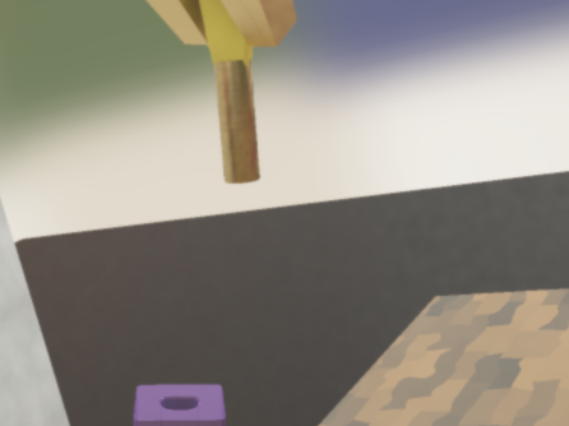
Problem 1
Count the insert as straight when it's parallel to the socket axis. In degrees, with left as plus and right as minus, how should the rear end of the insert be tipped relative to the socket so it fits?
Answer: -5°
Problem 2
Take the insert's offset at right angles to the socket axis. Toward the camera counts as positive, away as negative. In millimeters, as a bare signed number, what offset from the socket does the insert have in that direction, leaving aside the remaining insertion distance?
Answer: -1.3
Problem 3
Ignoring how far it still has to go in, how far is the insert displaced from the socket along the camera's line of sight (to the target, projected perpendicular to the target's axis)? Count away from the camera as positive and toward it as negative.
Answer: +1.3 mm
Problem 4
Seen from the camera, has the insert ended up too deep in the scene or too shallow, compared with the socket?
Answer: Too deep
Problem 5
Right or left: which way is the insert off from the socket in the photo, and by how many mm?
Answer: Right, 7.6 mm
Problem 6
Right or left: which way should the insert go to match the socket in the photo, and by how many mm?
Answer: Left, 7.6 mm
